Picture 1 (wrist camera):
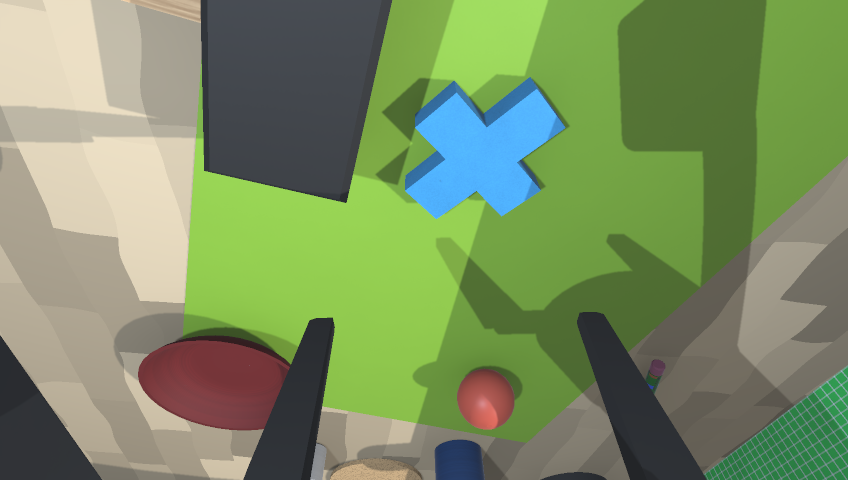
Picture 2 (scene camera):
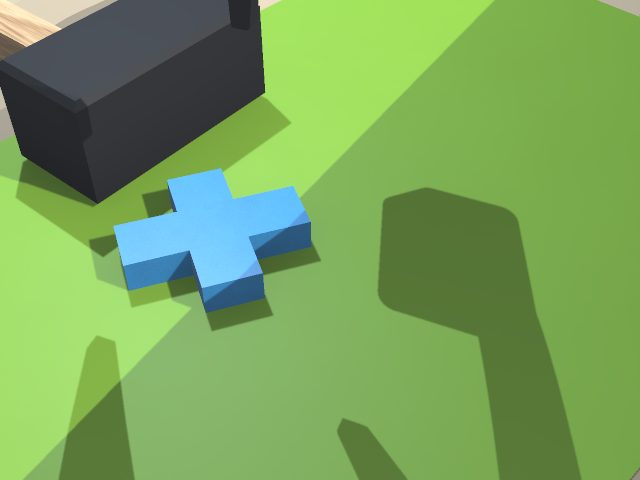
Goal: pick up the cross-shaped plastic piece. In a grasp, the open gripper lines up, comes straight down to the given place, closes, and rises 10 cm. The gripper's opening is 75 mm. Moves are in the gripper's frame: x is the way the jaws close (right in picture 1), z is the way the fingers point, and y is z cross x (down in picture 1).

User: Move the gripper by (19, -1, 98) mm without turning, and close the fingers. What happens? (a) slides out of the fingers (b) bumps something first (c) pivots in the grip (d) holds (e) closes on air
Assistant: d
